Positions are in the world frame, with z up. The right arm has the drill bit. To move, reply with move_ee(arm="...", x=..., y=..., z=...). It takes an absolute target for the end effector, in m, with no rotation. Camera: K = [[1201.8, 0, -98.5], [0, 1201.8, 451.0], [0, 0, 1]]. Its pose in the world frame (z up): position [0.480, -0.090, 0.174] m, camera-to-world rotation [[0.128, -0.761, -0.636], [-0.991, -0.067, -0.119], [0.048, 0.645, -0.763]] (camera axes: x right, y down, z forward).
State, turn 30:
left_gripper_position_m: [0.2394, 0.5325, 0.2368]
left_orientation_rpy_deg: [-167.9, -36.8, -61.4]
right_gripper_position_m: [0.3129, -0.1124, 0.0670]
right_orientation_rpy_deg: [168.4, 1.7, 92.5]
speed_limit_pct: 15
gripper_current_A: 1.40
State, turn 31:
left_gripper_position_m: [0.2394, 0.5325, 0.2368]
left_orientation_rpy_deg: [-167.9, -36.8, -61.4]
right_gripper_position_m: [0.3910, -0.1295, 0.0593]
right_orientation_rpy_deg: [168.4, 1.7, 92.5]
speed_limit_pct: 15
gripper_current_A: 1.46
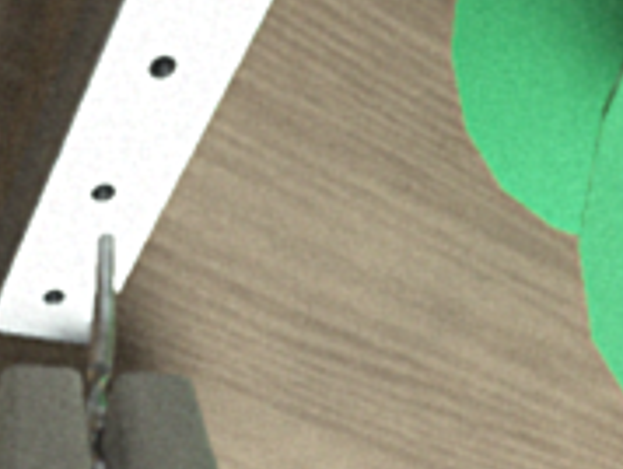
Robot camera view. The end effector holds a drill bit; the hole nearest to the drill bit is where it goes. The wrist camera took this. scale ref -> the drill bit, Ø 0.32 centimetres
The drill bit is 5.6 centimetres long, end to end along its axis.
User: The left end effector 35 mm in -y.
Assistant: move_ee(arm="left", x=0.2394, y=0.4975, z=0.2368)
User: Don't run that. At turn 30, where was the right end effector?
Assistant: [0.3129, -0.1124, 0.0670]
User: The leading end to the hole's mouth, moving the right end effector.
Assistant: move_ee(arm="right", x=0.3944, y=-0.1294, z=0.0526)
